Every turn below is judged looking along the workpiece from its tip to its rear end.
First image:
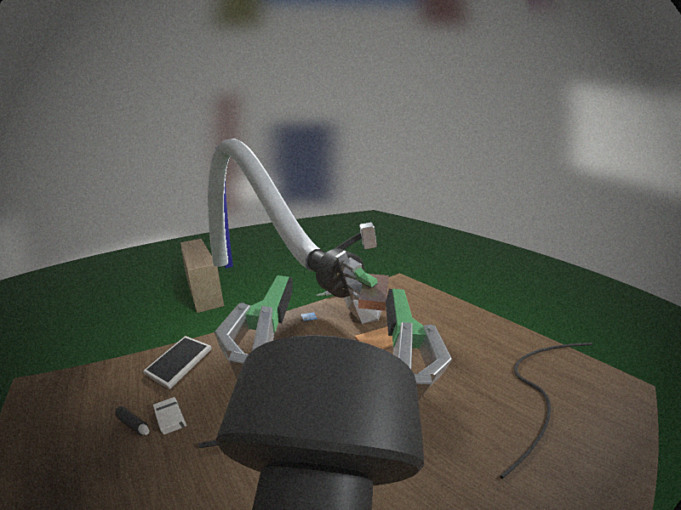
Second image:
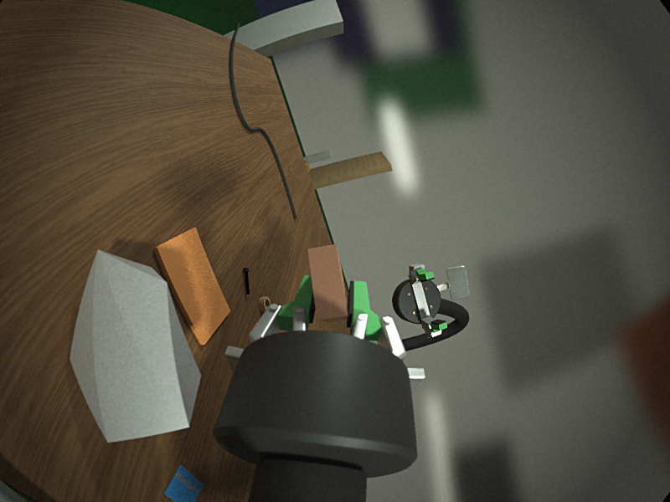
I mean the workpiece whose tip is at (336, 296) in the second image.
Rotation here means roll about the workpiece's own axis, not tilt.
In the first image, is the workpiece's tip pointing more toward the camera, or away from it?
toward

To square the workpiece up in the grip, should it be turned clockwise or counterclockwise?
counterclockwise
